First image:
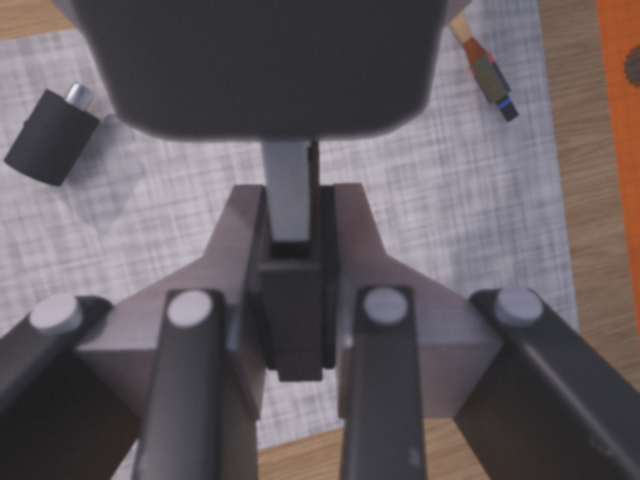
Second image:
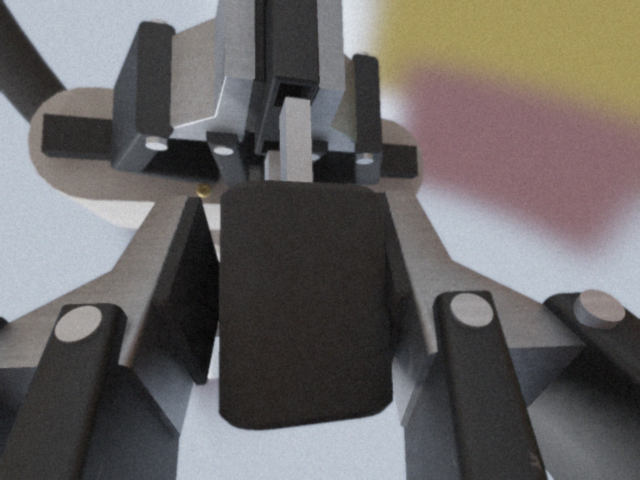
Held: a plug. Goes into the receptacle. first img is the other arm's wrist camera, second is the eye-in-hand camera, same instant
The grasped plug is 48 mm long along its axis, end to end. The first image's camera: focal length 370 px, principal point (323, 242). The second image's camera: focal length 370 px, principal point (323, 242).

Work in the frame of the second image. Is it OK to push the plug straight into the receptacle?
Yes. It's lined up and straight, so push it straight in.

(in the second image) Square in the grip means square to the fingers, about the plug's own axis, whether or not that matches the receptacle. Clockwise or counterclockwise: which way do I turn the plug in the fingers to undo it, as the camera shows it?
counterclockwise

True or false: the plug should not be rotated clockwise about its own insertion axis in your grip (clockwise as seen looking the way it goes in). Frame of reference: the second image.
True

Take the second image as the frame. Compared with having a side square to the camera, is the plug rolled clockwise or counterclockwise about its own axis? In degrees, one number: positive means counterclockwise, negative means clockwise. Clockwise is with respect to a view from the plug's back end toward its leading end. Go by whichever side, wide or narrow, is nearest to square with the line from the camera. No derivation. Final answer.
-10
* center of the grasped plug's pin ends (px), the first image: (296, 176)
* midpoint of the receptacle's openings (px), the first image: (294, 187)
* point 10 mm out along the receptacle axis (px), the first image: (289, 122)
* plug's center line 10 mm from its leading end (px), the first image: (291, 108)
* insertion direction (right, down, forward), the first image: [0.01, 0.73, 0.68]
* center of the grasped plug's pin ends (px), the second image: (283, 133)
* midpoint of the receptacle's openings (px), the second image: (281, 126)
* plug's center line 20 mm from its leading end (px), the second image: (285, 233)
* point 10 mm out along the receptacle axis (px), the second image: (282, 174)
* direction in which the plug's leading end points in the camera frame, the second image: [-0.03, -0.99, 0.15]
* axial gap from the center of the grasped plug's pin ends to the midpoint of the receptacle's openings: 1.7 mm
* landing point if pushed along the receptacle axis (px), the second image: (283, 125)
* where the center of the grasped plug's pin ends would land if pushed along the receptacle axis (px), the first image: (296, 186)
